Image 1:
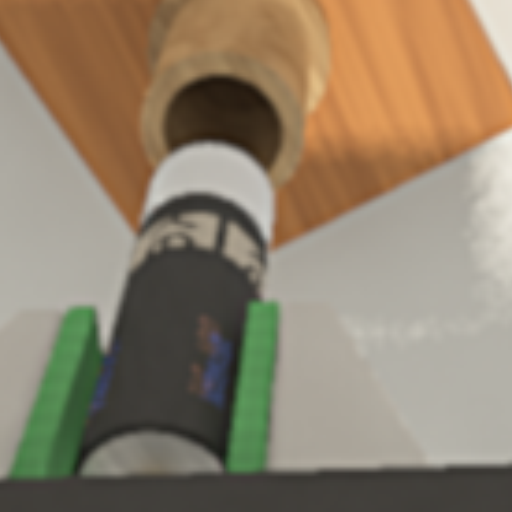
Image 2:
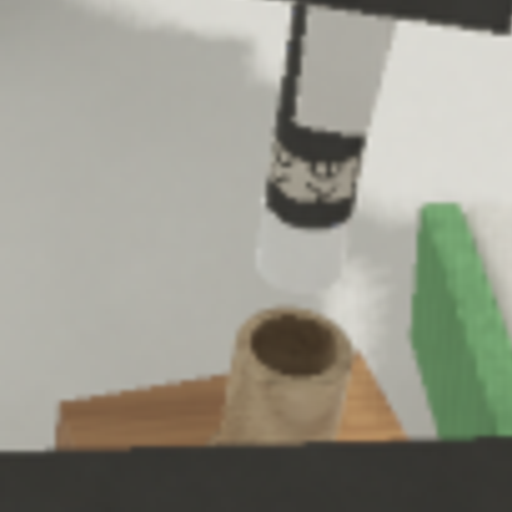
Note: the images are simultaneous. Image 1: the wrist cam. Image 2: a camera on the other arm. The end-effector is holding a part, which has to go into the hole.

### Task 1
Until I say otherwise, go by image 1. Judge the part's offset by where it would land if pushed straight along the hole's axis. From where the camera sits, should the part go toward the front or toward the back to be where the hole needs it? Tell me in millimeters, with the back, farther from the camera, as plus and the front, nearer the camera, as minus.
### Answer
-1.2 mm

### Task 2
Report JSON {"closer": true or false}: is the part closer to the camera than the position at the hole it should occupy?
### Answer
{"closer": false}

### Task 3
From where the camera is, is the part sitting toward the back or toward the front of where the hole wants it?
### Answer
back
